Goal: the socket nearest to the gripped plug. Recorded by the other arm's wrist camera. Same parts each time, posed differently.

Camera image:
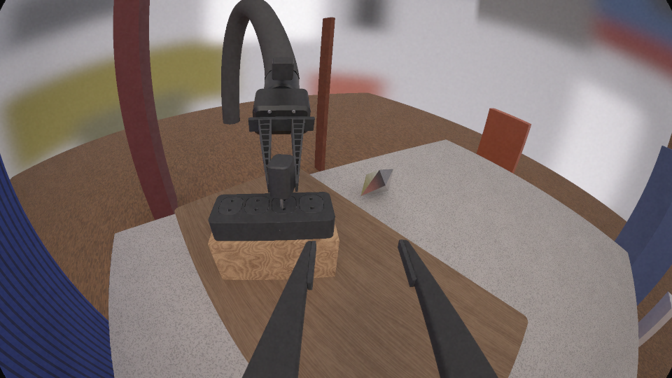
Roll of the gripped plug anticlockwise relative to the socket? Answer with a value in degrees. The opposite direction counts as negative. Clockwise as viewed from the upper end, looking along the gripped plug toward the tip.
-13

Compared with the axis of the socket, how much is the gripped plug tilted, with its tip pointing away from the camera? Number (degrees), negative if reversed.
0
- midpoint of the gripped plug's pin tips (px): [284, 203]
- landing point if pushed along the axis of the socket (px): [284, 206]
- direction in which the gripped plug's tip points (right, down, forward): [-0.05, 0.84, 0.55]

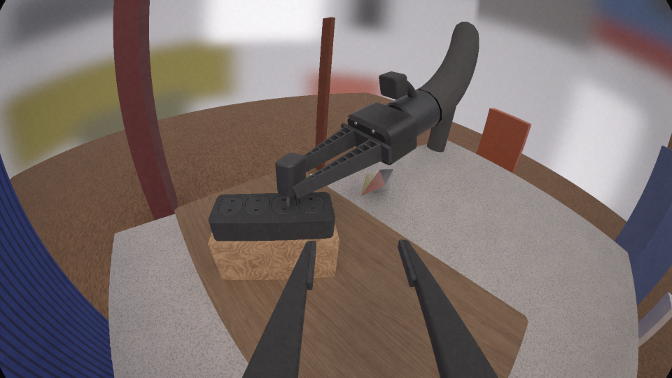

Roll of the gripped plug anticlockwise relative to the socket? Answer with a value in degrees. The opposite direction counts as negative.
-34

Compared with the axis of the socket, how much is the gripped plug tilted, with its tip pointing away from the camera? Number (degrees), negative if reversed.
-1
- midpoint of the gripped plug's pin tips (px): [292, 201]
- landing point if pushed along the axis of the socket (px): [292, 203]
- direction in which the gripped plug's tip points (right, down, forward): [-0.05, 0.85, 0.53]

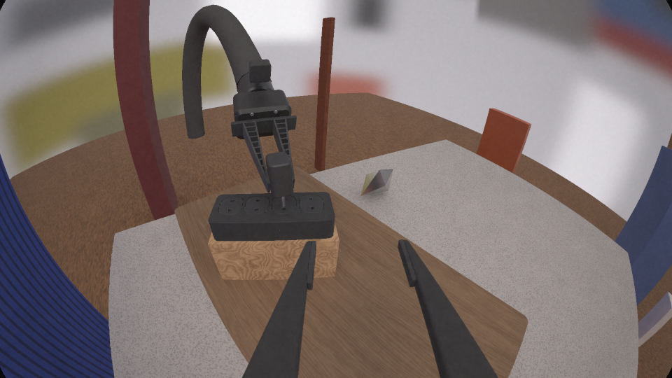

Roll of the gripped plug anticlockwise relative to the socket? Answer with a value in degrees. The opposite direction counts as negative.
14

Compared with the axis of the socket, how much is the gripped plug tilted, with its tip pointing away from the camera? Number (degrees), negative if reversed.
0
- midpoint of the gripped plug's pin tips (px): [282, 201]
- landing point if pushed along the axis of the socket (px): [282, 206]
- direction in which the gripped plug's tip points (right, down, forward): [-0.04, 0.83, 0.55]

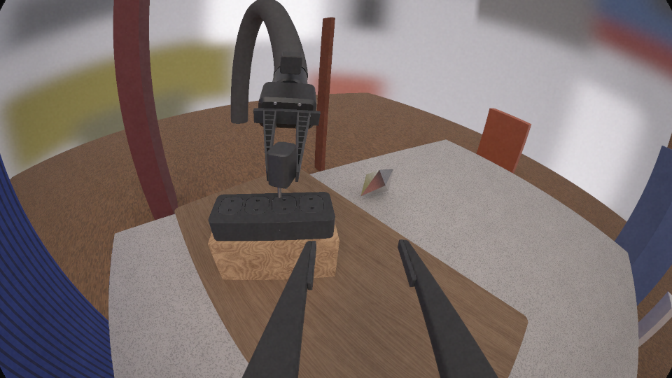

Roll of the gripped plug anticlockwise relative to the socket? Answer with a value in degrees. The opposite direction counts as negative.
-20

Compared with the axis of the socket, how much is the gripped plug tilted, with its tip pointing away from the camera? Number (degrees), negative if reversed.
2
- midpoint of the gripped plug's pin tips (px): [282, 192]
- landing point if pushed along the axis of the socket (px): [283, 206]
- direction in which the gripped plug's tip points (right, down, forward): [-0.10, 0.82, 0.56]

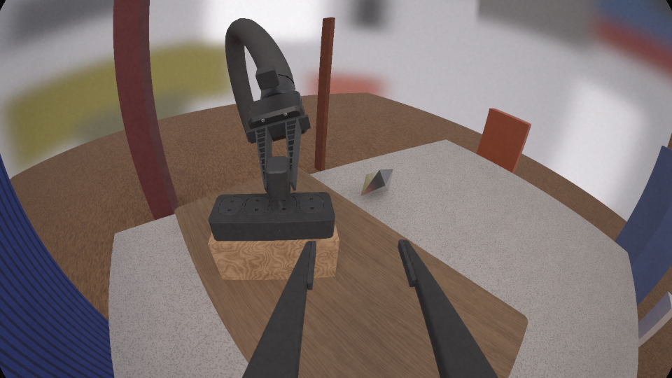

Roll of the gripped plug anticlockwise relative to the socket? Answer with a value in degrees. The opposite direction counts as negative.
-1

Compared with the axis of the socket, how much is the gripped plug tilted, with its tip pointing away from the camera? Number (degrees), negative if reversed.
5
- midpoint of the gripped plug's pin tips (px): [281, 202]
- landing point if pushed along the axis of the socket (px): [281, 204]
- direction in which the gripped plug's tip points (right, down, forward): [-0.05, 0.78, 0.62]
